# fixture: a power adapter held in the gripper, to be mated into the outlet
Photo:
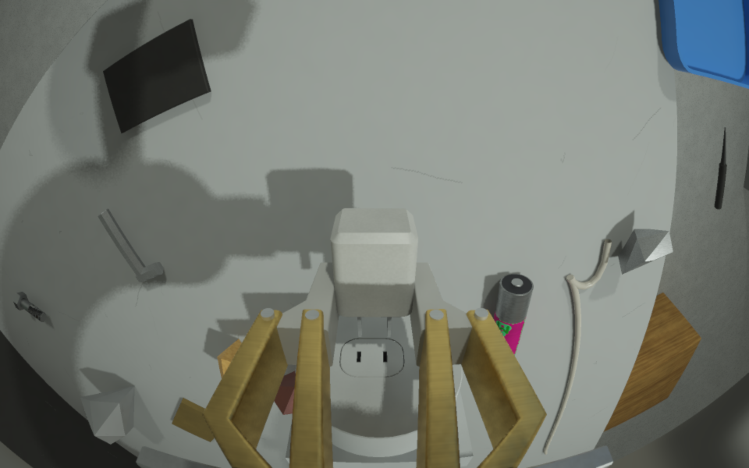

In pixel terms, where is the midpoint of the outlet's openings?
(372, 356)
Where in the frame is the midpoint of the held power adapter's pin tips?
(374, 332)
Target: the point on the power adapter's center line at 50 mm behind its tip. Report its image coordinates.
(374, 234)
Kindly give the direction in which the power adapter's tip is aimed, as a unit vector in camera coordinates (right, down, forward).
[0.00, 0.87, 0.50]
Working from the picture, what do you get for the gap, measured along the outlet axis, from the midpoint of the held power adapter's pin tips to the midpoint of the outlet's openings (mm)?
18 mm
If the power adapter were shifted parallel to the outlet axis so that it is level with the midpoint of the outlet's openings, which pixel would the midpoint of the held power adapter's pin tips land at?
(374, 356)
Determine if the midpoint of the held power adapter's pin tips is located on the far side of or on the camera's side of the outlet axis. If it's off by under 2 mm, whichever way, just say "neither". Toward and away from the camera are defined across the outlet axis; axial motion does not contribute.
neither
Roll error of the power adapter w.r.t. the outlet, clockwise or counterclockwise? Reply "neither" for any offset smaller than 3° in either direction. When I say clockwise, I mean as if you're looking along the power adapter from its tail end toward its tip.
neither
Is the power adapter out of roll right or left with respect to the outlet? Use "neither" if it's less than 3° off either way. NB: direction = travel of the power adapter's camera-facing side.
neither
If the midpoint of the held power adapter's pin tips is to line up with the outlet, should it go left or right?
left
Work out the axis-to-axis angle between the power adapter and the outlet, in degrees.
0.3°
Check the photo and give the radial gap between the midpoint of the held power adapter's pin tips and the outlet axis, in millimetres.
1 mm
